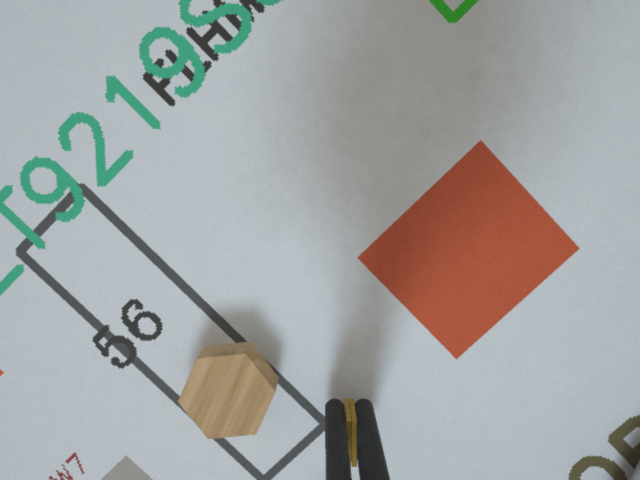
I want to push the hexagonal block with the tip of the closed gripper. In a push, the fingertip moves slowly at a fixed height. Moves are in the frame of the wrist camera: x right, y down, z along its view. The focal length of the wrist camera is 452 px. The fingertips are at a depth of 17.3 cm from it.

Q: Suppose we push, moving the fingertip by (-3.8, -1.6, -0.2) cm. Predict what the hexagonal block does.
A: It slides, and turns counterclockwise by about 30° (seen from above).
